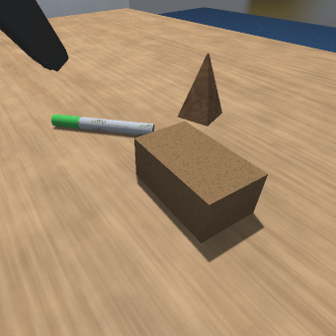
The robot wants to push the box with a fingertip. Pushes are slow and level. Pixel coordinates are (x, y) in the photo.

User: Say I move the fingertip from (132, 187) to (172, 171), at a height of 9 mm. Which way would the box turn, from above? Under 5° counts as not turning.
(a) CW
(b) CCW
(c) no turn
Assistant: a
